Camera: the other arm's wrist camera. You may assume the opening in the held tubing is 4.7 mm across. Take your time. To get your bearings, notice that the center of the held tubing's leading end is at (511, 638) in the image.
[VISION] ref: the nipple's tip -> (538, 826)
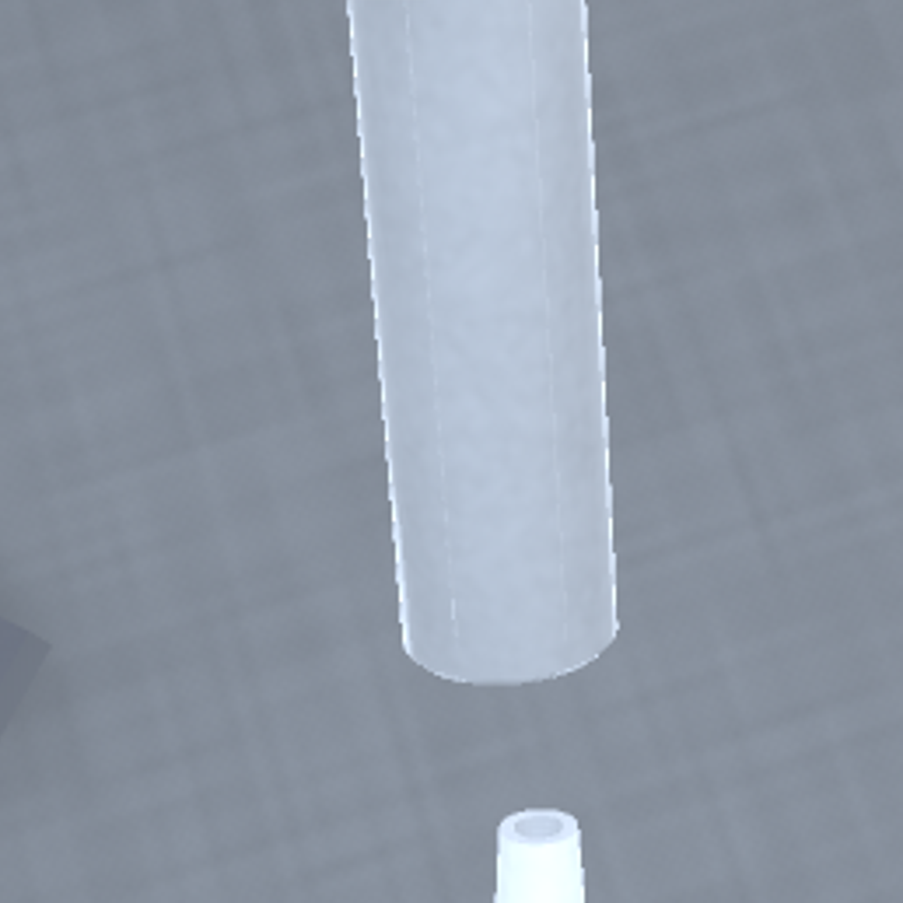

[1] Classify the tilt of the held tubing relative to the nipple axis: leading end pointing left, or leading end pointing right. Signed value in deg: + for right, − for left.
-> 2
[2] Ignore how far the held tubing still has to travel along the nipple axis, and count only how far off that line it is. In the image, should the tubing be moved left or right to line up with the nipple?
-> Right
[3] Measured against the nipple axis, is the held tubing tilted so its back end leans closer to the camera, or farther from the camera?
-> Closer
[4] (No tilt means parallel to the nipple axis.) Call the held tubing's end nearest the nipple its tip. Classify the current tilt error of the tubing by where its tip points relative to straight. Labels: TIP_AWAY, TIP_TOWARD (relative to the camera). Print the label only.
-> TIP_AWAY
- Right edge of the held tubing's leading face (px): (617, 630)
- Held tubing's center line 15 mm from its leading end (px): (487, 294)
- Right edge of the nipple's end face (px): (578, 825)
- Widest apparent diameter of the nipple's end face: 79 px
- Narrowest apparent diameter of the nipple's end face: 35 px
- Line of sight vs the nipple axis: 64°
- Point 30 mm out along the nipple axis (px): (523, 117)
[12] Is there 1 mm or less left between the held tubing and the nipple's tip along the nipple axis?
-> No
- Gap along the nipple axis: 0.81 cm
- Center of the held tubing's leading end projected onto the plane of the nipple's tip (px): (515, 817)
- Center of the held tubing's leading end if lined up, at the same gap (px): (534, 645)
